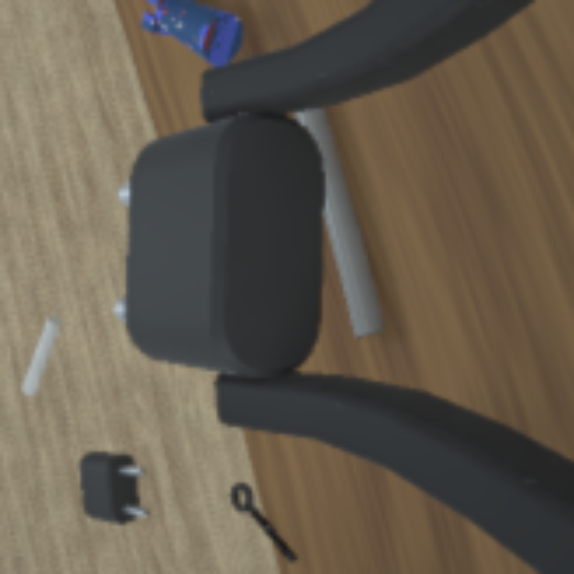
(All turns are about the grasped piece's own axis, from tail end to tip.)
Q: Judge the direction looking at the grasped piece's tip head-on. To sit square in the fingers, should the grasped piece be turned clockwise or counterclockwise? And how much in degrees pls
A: Clockwise, 5 degrees

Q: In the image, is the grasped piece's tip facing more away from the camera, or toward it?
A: Away

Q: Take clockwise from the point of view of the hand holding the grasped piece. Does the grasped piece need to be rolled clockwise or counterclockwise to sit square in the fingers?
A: Counterclockwise

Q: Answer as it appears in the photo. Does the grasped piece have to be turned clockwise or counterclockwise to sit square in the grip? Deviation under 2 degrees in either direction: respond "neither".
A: Counterclockwise
